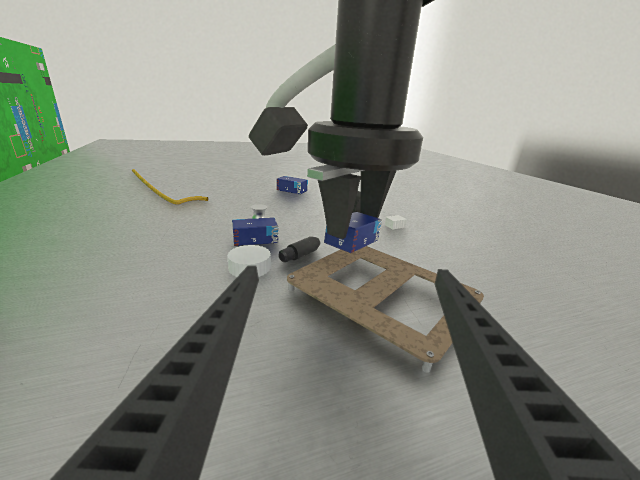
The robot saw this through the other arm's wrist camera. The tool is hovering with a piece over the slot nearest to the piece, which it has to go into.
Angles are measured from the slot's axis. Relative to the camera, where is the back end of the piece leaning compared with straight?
Away from the camera
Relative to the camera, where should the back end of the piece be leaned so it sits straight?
Toward the camera
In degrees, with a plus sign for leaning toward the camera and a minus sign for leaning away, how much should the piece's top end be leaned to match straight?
+5°
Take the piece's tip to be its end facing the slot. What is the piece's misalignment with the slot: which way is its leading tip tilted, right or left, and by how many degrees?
Left, 3 degrees
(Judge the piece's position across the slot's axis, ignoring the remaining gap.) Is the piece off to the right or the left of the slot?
It's off to the left.
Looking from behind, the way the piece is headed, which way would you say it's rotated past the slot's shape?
Counterclockwise.
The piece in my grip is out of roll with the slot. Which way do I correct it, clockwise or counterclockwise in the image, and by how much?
Clockwise, by 5°.
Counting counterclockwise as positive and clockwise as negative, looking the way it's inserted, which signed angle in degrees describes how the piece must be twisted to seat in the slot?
-5°
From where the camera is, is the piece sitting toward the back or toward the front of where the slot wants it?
back
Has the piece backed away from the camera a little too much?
Yes
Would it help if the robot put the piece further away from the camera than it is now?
No
